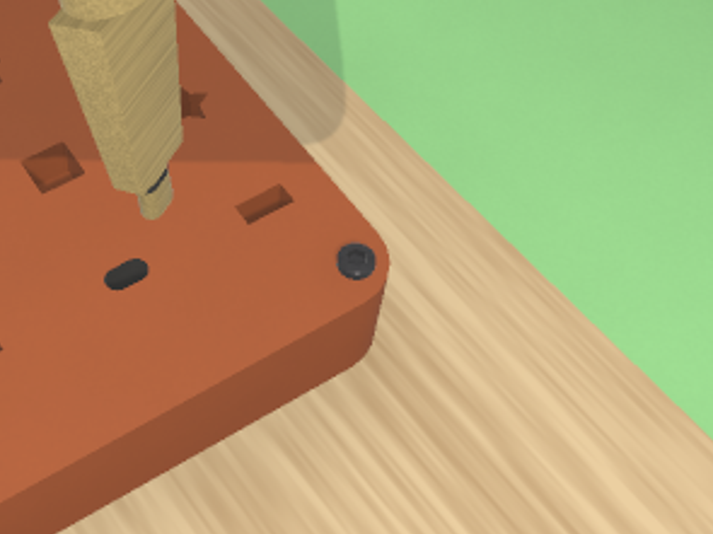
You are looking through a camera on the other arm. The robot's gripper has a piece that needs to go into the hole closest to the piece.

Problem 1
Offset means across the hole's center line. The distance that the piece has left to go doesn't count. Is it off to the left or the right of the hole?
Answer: right

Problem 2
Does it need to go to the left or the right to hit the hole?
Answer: left

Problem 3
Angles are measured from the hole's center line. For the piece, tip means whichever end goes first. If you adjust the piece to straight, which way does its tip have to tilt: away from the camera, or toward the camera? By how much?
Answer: Away from the camera, 11 degrees

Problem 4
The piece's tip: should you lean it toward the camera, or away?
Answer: away

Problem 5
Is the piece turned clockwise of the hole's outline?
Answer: No.

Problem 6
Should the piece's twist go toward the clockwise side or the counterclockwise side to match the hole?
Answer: clockwise

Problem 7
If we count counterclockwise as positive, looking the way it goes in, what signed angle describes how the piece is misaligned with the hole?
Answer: 33°

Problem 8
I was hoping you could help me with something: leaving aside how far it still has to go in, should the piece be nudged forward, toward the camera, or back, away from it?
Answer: forward

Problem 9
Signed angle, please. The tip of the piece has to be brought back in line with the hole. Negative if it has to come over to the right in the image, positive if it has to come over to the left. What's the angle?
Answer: 5°

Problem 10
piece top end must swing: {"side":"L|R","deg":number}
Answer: {"side":"R","deg":5}

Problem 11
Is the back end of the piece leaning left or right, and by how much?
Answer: Left, 5°
